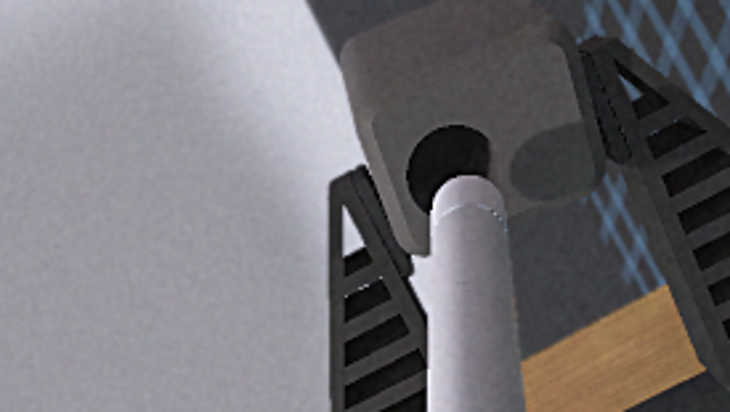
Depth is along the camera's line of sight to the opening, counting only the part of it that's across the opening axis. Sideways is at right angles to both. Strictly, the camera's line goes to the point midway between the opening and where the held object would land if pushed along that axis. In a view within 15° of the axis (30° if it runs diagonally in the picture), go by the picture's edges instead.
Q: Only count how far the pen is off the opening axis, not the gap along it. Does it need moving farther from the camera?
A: No.
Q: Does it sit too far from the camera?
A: Yes.
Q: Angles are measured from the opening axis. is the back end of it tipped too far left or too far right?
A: left
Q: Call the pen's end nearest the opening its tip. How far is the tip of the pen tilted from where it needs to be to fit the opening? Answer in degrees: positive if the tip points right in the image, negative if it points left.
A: +8°
